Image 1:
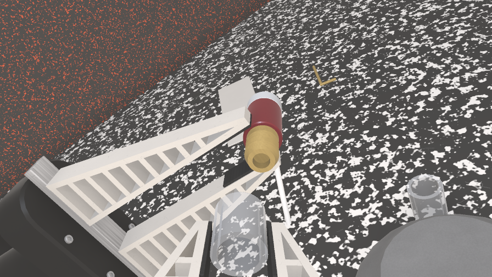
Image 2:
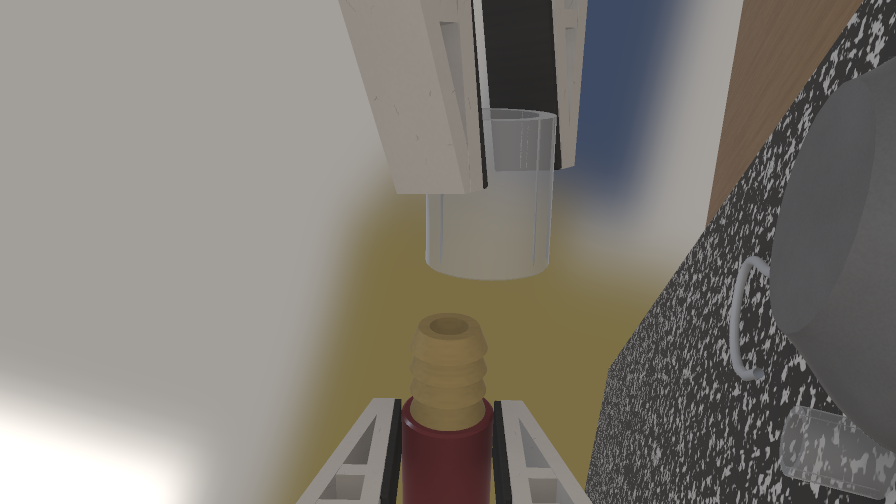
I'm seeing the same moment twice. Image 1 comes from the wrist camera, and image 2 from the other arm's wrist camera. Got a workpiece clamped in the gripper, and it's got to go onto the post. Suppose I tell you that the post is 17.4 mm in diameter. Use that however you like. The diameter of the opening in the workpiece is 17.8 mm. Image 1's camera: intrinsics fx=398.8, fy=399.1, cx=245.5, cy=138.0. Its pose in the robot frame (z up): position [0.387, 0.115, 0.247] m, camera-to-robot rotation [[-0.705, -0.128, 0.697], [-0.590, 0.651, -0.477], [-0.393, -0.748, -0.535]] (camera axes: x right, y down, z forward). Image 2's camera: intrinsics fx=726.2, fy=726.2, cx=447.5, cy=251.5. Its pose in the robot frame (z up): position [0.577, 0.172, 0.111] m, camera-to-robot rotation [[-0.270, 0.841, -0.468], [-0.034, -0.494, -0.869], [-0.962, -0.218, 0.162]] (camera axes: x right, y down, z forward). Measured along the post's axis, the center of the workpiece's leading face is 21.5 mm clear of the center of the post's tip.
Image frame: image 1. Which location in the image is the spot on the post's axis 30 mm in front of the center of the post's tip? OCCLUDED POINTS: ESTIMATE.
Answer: (259, 198)
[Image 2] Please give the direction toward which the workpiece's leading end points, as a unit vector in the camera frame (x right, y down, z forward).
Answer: [-0.01, 0.96, 0.28]
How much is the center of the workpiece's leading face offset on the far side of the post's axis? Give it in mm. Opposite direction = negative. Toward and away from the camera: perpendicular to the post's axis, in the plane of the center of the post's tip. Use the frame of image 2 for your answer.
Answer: -15.6
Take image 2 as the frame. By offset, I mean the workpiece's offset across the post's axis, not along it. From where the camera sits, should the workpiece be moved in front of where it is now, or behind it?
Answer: behind
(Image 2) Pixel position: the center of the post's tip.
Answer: (449, 326)
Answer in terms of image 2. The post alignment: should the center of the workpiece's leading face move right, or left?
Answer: left
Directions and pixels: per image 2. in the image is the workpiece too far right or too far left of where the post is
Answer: too far right
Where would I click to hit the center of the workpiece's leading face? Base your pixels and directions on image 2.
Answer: (486, 261)
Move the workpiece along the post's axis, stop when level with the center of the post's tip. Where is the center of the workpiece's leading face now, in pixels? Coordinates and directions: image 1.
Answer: (243, 185)
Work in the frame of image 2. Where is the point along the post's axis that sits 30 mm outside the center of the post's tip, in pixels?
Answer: (451, 194)
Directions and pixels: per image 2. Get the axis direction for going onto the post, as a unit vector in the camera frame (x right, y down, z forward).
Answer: [-0.02, 0.94, 0.35]
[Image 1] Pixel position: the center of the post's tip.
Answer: (261, 160)
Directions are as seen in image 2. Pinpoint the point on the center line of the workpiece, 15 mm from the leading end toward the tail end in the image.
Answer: (489, 183)
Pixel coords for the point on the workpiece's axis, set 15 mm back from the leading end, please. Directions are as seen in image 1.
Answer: (239, 234)
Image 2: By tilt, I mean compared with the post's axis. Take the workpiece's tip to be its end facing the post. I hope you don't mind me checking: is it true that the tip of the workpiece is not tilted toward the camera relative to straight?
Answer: No
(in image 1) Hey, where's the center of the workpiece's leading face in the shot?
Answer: (240, 212)
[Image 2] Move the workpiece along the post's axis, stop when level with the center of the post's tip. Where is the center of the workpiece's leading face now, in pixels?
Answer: (483, 362)
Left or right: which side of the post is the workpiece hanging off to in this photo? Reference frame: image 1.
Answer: left
